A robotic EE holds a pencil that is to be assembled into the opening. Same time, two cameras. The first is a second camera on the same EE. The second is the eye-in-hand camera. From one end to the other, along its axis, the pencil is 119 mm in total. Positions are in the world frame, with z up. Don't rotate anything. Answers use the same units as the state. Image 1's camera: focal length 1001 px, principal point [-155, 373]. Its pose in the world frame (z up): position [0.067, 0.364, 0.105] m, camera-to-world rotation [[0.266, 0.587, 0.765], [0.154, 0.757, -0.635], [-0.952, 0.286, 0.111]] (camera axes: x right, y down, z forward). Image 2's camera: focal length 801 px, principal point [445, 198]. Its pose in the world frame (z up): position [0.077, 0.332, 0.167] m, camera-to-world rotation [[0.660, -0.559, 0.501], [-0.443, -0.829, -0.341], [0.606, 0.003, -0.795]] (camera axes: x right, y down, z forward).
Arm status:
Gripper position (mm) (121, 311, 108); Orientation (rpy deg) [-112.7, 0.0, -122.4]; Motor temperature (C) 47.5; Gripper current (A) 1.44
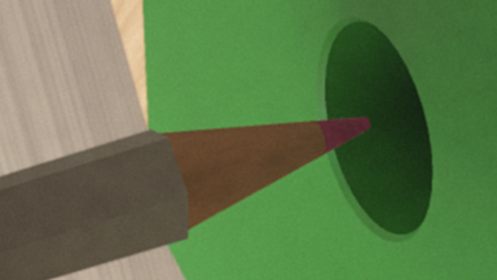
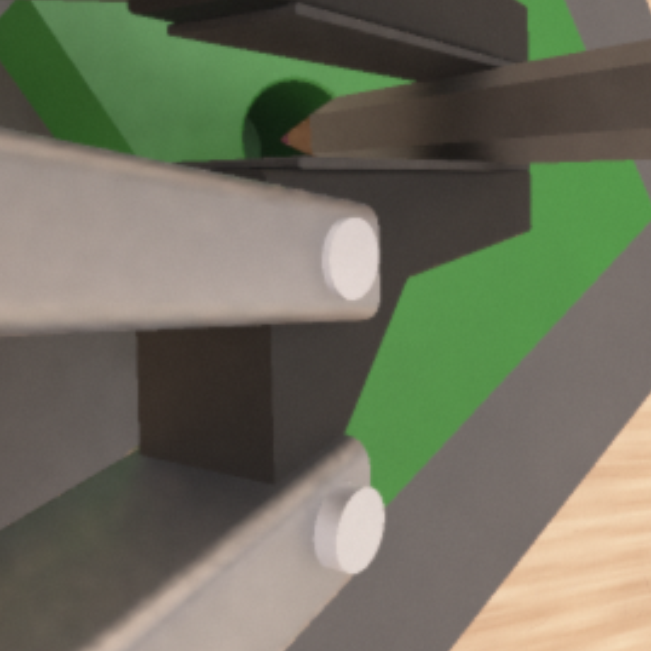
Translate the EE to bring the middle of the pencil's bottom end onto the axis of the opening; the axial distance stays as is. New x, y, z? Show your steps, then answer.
Now at (121, 311, 108)
Move by (2, -1, 0)
x: 121 + 2 = 123
y: 311 - 1 = 310
z: 108 + 0 = 108
Answer: (123, 310, 108)
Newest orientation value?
[-112.7, 0.0, -122.4]
